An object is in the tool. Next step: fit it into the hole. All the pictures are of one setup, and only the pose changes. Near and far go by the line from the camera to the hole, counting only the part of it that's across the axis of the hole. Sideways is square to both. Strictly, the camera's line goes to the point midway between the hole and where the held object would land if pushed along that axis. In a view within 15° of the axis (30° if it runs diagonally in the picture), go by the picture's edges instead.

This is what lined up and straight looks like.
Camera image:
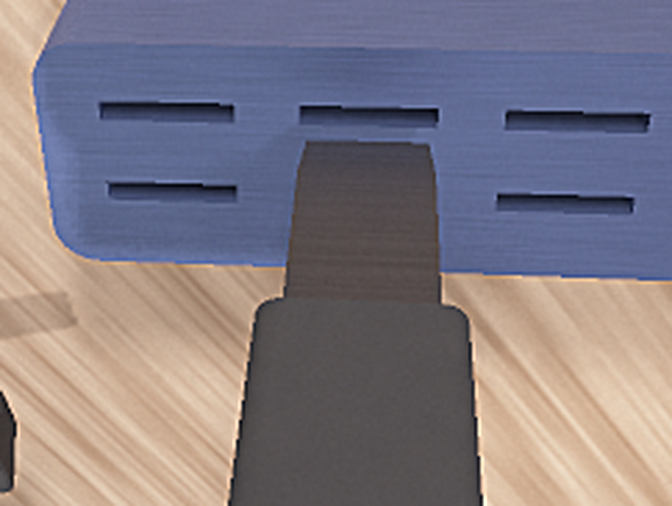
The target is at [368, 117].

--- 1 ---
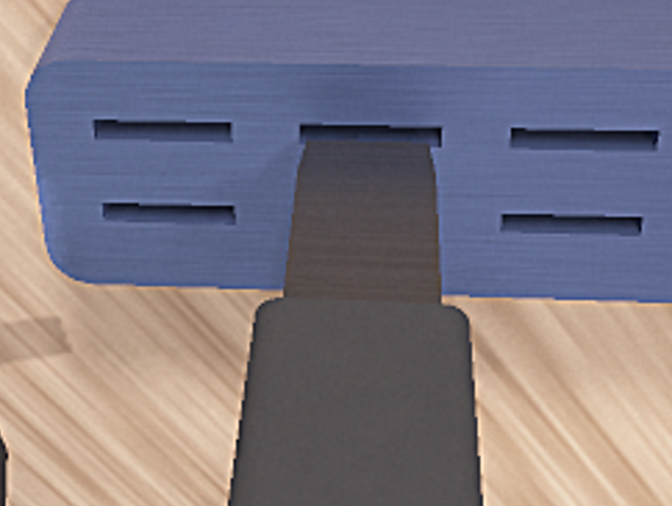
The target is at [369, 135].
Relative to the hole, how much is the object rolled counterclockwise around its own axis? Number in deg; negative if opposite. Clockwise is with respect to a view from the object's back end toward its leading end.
0.0

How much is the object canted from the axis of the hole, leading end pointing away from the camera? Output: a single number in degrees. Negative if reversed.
-1.2

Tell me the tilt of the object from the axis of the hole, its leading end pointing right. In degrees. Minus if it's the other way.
0.5
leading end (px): [367, 144]
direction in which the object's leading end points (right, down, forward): [0.10, -0.59, 0.80]

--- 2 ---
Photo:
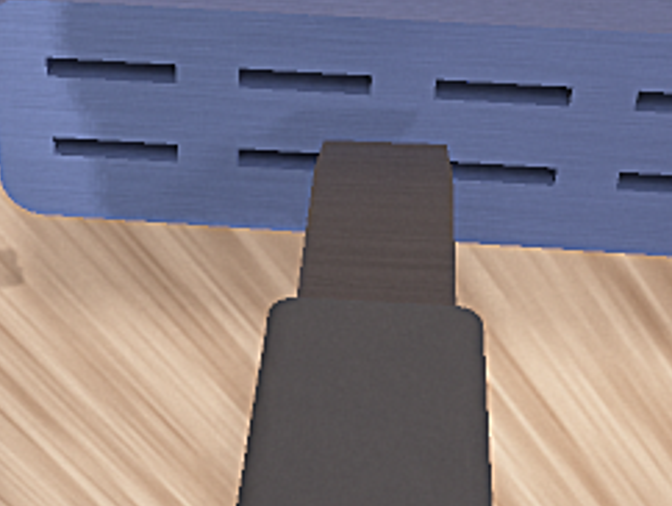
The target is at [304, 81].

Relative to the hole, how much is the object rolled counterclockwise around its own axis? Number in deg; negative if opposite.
2.4

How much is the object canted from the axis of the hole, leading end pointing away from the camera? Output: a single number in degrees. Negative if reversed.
0.0

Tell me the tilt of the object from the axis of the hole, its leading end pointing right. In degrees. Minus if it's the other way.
1.3
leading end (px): [384, 144]
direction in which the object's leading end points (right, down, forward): [0.12, -0.59, 0.80]

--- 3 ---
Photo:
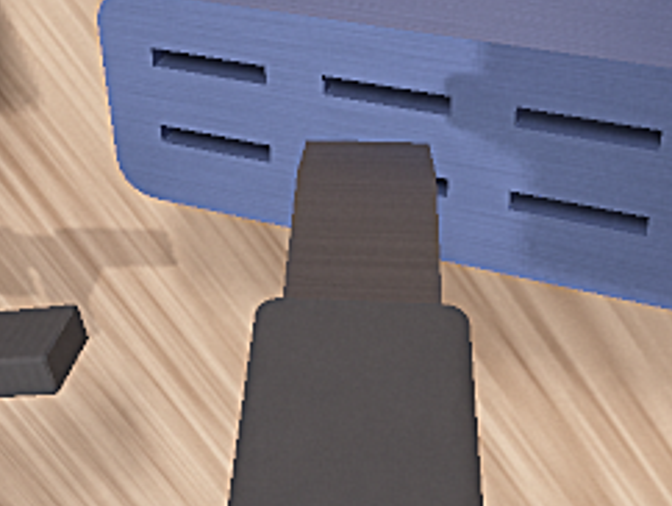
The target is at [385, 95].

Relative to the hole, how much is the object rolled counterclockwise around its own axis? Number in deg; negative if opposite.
-2.0

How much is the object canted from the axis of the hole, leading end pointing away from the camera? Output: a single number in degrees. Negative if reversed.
9.9

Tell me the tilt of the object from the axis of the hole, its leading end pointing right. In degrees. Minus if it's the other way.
-17.1
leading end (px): [367, 144]
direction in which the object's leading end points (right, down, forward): [0.10, -0.59, 0.80]

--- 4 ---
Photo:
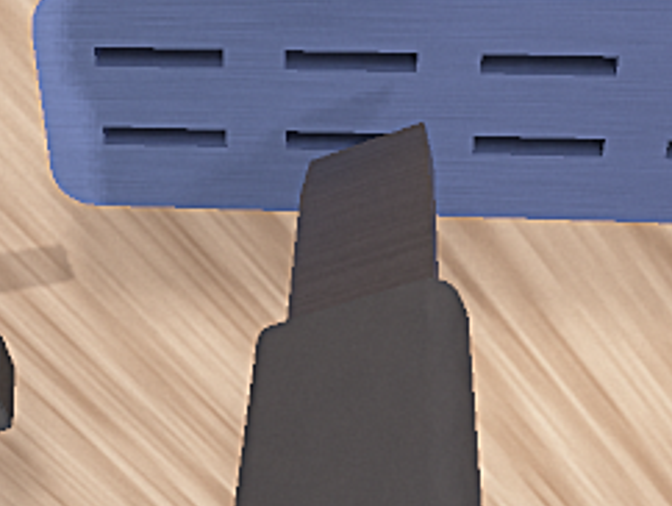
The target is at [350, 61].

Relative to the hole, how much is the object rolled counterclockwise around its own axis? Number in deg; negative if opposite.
23.9

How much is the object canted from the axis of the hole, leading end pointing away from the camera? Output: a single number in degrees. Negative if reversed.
-0.6

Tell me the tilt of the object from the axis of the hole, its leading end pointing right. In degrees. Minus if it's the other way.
0.0
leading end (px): [367, 144]
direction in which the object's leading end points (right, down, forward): [0.10, -0.59, 0.80]

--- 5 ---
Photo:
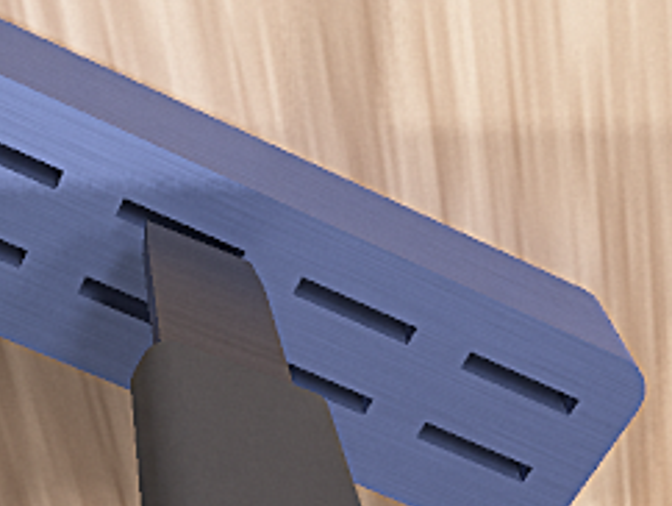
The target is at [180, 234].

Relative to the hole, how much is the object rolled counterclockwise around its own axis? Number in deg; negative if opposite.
-0.8

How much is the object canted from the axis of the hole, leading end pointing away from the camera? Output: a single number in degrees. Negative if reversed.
-2.2

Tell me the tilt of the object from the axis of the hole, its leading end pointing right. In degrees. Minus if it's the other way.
-7.0
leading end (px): [198, 244]
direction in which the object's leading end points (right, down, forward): [-0.12, -0.45, 0.88]
